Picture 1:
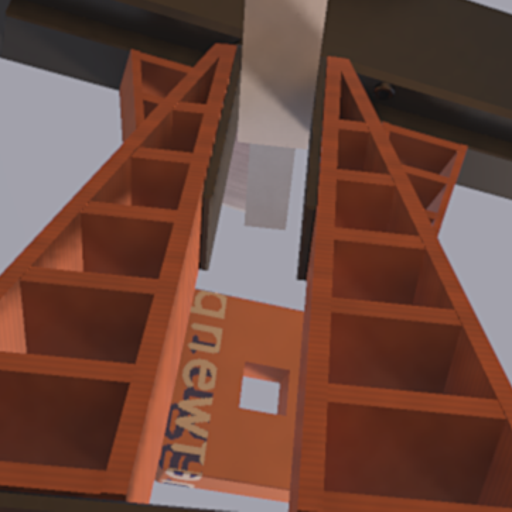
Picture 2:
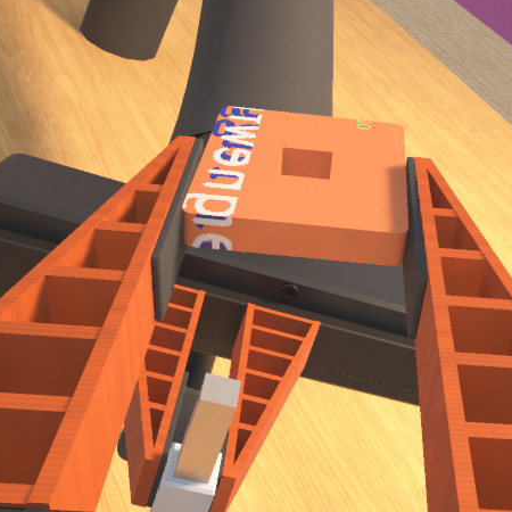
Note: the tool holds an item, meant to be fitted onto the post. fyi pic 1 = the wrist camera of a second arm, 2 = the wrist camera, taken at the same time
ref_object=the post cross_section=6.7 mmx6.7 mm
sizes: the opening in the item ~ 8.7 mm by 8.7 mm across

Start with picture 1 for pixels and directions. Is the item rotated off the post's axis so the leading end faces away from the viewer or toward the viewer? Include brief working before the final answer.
Leading end at (265, 388)
10 mm back along its center line: (250, 407)
If it were straight, that would be at (262, 414)
The difference has a component of 4.9 px away from the viewer
At about 4.93 px/mm, that's 4.9 / 4.93 = 1.0 mm
Its back end leans asin(1.0 / 10) = 6° that way, so its leading end points toward the viewer
Answer: Toward

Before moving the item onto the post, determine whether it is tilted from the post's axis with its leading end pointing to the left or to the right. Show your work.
Leading end at (265, 388)
10 mm back along its center line: (250, 407)
If it were straight, that would be at (262, 414)
The difference has a component of 12.5 px to the left
At about 5.25 px/mm, that's 12.5 / 5.25 = 2.4 mm
Its back end leans asin(2.4 / 10) = 14° that way, so its leading end points to the right
Answer: Right

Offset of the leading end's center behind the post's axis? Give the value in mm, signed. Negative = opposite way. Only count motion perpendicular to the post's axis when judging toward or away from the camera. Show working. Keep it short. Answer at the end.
Leading end at (265, 388), post at (267, 211)
Gap along the axis ≈ 37.8 mm
Pushed straight on, it lands at (279, 266)
Its miss has a component of 52.9 px toward the viewer
Scale that way ≈ 5.04 px/mm
Offset = 52.9 / 5.04 = 10.5 mm
Answer: -10.5

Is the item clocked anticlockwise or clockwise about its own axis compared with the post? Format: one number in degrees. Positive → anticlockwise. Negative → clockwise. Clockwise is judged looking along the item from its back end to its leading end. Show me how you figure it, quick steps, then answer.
Across its leading end, its midline runs from (173, 371) to (352, 404)
Matched to the post, that would run from (174, 368) to (352, 406)
So it's rolled about 1° clockwise
Answer: -1

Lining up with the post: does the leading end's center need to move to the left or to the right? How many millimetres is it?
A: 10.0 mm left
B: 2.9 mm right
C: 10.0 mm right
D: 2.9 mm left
D

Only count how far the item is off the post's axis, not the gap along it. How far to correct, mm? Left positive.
2.9 mm
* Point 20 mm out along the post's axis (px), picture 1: (260, 282)
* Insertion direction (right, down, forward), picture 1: [0.12, -0.73, -0.68]
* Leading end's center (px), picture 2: (303, 195)
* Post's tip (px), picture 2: (221, 389)
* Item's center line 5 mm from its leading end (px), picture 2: (304, 170)
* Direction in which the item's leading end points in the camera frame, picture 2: [-0.11, 0.84, 0.53]
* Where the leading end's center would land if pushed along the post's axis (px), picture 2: (244, 354)
